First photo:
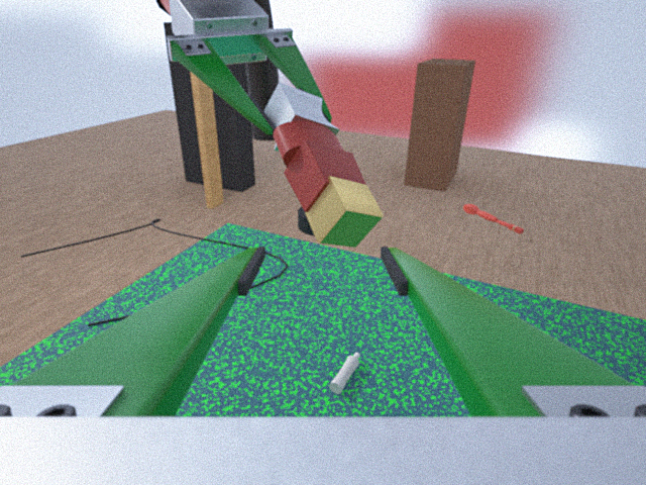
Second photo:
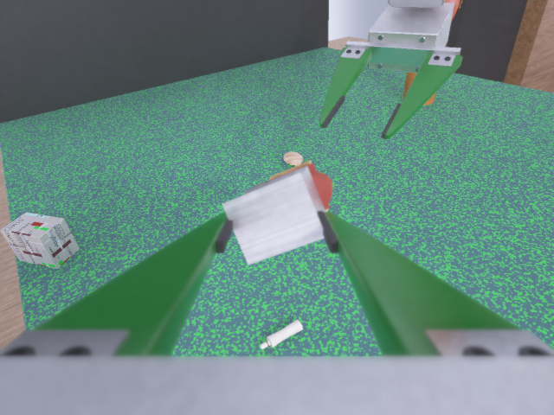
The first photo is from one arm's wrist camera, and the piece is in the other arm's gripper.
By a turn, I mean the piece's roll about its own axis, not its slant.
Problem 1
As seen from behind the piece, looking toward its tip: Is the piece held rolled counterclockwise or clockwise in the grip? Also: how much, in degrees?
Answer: 23° counterclockwise
